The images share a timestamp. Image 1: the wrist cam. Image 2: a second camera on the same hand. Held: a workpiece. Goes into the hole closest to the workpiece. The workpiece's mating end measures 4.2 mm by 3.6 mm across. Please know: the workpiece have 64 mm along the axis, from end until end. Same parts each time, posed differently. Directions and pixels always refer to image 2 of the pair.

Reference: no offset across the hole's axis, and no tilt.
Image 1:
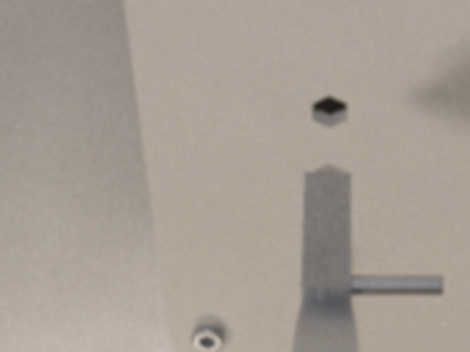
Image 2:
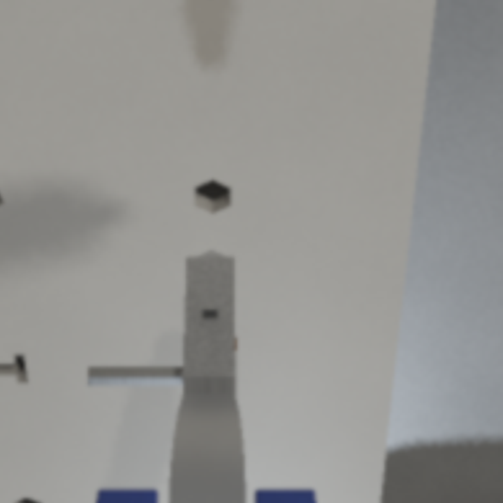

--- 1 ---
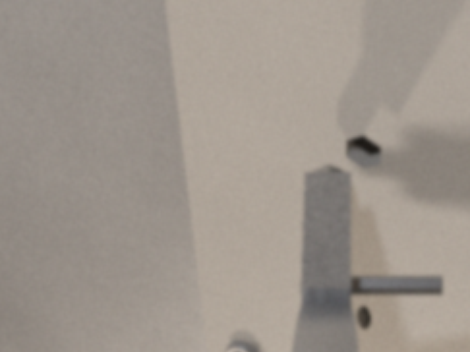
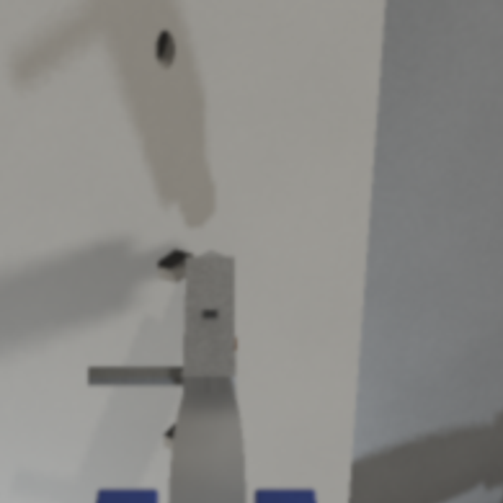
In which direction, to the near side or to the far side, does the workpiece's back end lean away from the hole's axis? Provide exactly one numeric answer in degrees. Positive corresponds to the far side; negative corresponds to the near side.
-7
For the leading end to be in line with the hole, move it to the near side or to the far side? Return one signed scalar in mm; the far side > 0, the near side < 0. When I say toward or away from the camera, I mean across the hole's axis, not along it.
0.8
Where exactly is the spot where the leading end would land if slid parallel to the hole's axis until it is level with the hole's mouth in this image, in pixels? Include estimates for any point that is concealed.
(202, 246)

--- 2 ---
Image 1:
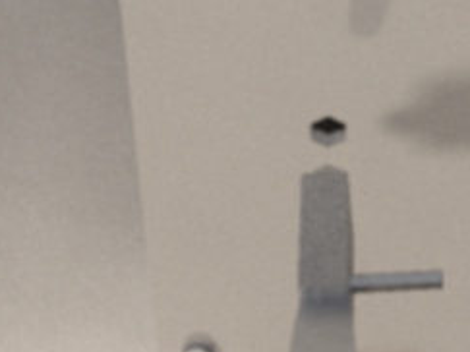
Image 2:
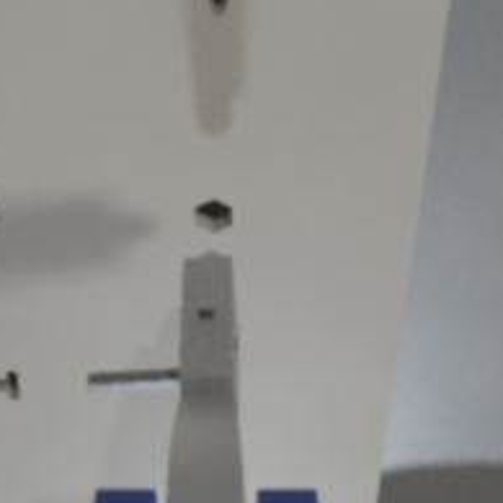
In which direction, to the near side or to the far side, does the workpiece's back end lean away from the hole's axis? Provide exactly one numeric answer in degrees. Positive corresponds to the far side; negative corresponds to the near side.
0
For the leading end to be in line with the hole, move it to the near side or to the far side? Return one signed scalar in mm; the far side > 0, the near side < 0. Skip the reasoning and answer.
-0.1
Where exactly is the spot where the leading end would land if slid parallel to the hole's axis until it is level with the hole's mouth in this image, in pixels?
(212, 216)
